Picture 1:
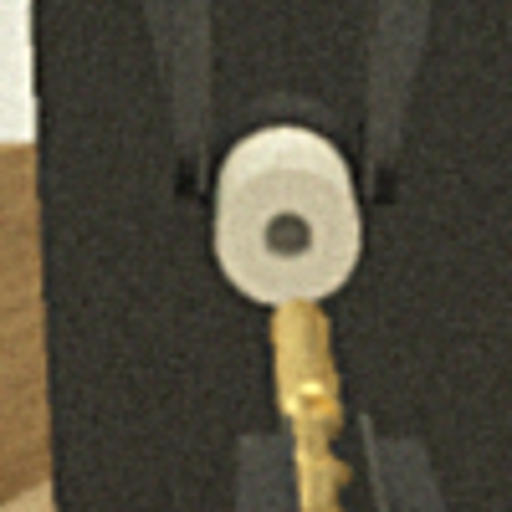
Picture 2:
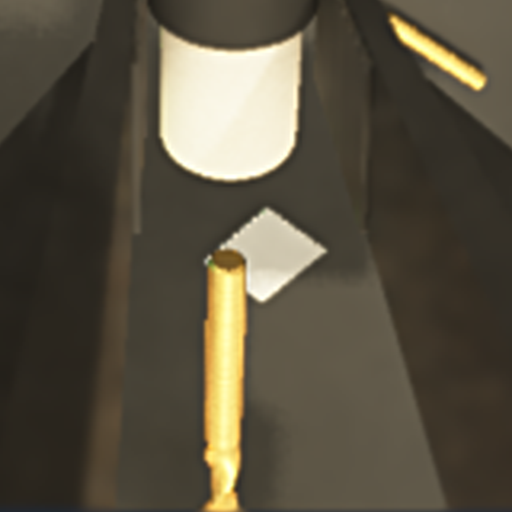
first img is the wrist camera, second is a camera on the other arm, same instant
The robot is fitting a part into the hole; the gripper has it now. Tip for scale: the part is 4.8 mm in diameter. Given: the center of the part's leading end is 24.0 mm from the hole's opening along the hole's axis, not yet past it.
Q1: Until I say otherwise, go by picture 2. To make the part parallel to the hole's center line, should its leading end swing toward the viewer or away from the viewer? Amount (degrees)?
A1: 5 degrees toward
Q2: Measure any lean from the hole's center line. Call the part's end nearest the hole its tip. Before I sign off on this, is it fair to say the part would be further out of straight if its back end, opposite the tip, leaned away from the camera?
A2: No
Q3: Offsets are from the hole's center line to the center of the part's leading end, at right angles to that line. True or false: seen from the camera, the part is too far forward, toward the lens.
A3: False
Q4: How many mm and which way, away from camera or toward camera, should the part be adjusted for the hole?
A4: 2 mm toward the camera.
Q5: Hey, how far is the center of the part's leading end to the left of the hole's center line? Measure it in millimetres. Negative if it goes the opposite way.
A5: 0
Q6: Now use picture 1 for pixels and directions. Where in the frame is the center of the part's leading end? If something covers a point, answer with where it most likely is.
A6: (298, 321)
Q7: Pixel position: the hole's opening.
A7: (287, 237)
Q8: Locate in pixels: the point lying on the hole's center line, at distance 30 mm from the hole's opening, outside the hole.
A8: (295, 324)
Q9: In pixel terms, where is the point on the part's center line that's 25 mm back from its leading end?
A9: (307, 389)
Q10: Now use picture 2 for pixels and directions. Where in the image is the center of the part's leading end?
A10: (227, 259)
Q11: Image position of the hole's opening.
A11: (228, 128)
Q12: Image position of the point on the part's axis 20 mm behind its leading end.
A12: (224, 372)
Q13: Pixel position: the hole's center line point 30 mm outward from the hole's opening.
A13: (222, 302)
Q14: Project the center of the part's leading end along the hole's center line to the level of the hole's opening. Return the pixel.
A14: (232, 118)
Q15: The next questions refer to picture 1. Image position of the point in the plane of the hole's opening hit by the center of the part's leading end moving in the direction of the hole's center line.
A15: (292, 251)
